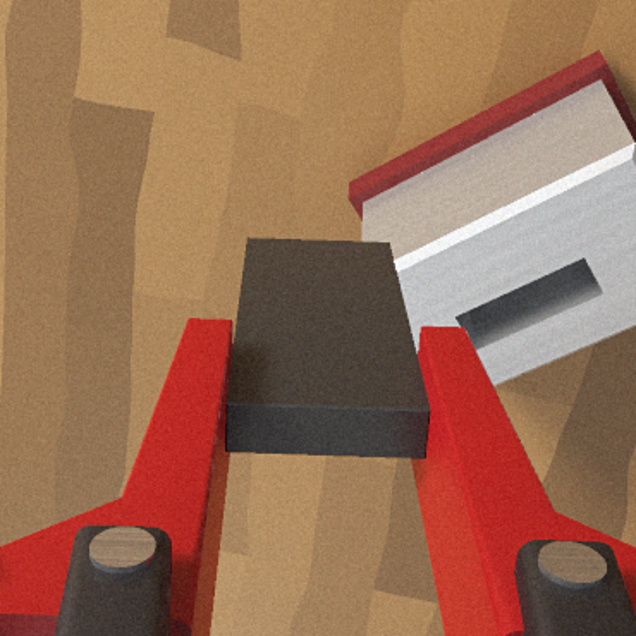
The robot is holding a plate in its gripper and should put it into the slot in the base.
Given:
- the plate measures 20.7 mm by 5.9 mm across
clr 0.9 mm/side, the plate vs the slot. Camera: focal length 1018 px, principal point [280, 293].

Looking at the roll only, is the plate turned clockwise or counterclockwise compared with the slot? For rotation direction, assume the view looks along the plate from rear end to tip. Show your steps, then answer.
Across its tip, its midline runs from [246, 255] to [388, 260]
Matched to the slot, that would run from [257, 292] to [379, 223]
So it's rolled about 34° clockwise
Answer: clockwise
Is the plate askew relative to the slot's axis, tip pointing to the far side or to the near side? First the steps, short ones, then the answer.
Tip at [317, 258]
30 mm back along its center line: [322, 348]
If it were straight, that would be at [304, 379]
The difference has a component of 27.8 px to the near side
At about 6.85 px/mm, that's 27.8 / 6.85 = 4.1 mm
Its rear end leans asin(4.1 / 30) = 8° that way, so its tip points to the far side
Answer: far side
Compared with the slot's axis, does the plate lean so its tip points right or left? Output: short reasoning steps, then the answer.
Tip at [317, 258]
30 mm back along its center line: [322, 348]
If it were straight, that would be at [304, 379]
The difference has a component of 22.1 px right
At about 8.26 px/mm, that's 22.1 / 8.26 = 2.7 mm
Its rear end leans asin(2.7 / 30) = 5° that way, so its tip points left
Answer: left
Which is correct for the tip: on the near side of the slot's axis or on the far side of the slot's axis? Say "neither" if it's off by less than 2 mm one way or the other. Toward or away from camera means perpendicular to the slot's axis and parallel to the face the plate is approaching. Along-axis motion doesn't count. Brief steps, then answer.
Tip at [317, 258], slot at [528, 305]
Gap along the axis ≈ 11.3 mm
Pushed straight in, it lands at [321, 222]
Its miss has a component of 98.8 px to the near side
Scale that way ≈ 5.49 px/mm
Offset = 98.8 / 5.49 = 18.0 mm
Answer: near side
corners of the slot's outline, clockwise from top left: [454, 317], [584, 257], [604, 293], [475, 350]
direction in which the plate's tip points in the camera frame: [0.01, -0.39, 0.92]
